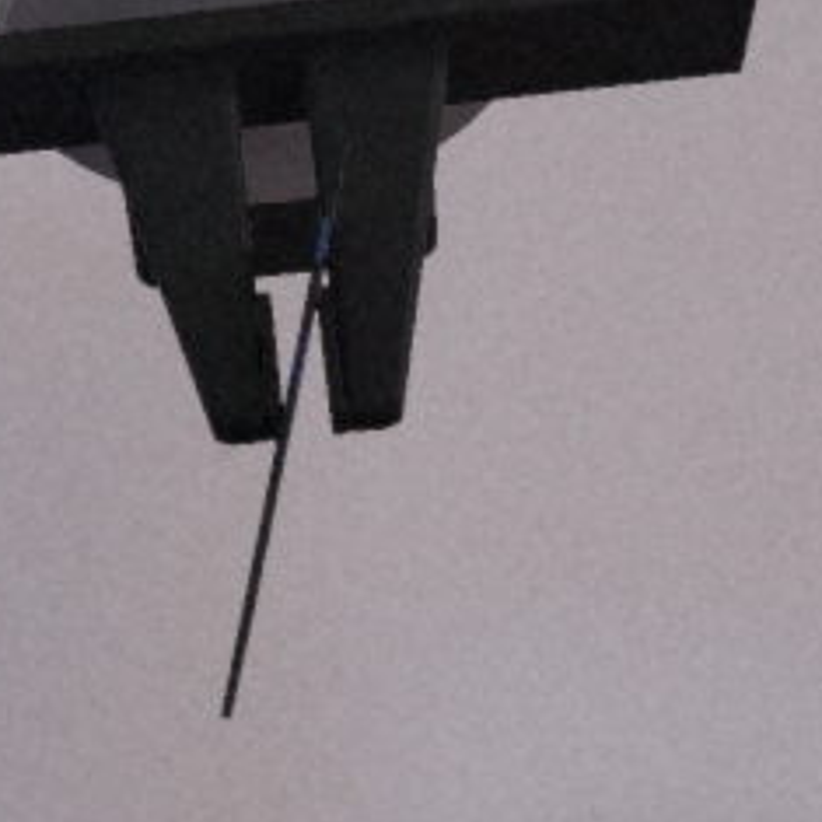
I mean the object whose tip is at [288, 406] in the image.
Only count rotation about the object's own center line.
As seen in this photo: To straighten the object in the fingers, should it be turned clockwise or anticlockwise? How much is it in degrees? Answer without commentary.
18° anticlockwise
